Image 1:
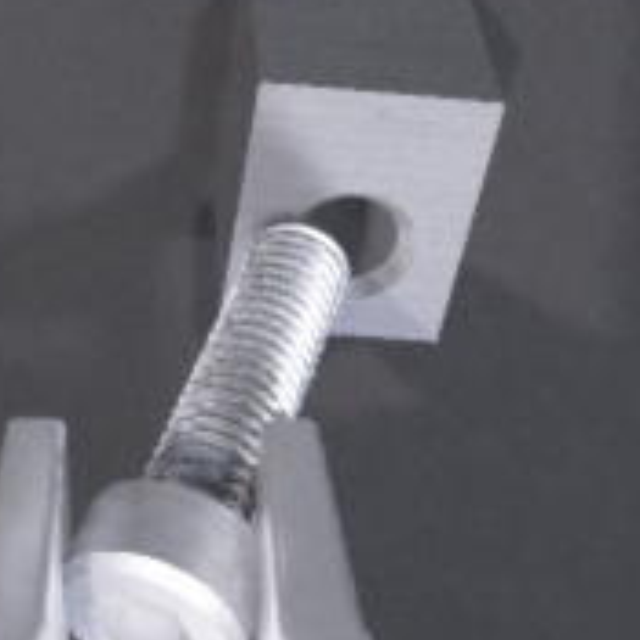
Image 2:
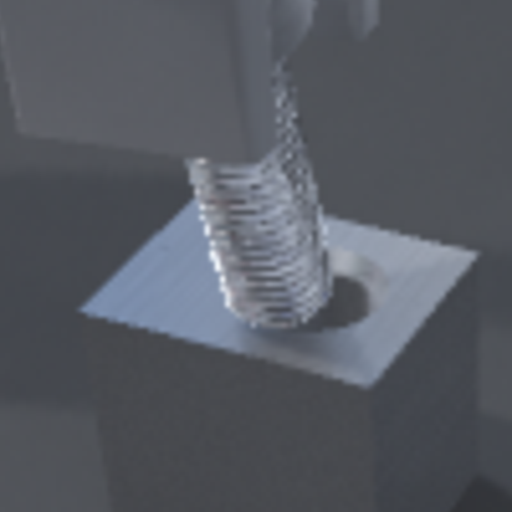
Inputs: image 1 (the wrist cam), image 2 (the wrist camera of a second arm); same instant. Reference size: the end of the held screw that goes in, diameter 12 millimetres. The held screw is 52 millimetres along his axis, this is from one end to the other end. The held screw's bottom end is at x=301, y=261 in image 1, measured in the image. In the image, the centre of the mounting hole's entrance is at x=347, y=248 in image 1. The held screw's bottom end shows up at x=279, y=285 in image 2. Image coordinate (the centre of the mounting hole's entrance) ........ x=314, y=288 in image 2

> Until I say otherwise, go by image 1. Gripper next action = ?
Swing the held screw's rear end 20° to the right, pivoting on its tip. Shift the held screw 5.6 mm to the right and 2.4 mm away from the viewer. Then guide it straight in.
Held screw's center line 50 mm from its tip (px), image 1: x=152, y=608
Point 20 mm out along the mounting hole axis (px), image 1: x=365, y=365
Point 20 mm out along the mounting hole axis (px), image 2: x=304, y=133
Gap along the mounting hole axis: 4.1 mm
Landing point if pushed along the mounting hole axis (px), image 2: x=282, y=316
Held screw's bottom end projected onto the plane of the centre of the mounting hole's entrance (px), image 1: x=298, y=239
